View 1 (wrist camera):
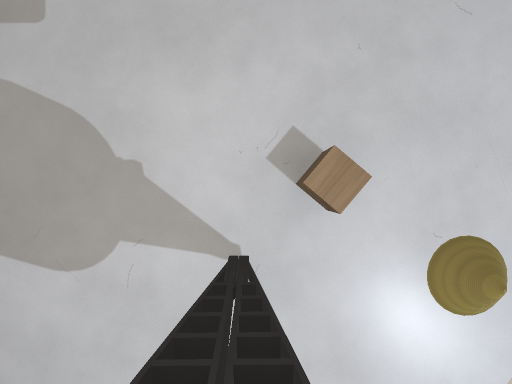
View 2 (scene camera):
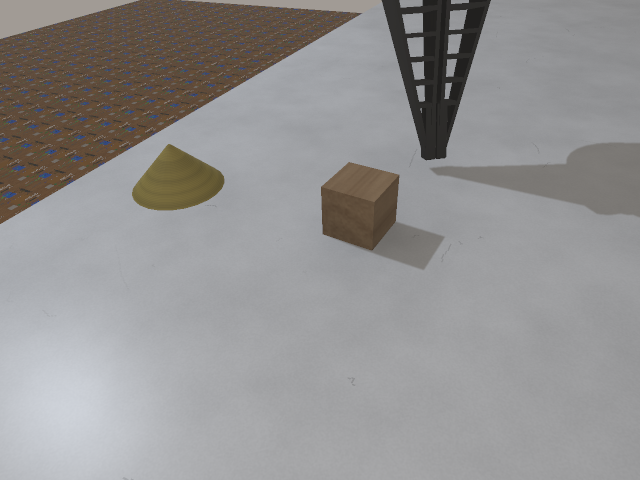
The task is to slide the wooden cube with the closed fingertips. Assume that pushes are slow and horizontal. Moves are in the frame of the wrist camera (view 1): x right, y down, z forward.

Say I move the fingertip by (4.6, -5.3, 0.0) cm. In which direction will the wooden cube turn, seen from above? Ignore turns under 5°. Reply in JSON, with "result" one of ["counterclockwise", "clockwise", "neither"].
{"result": "clockwise"}

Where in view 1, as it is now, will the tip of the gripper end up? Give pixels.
(316, 170)

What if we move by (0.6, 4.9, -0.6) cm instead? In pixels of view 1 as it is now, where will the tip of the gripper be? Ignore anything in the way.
(249, 349)
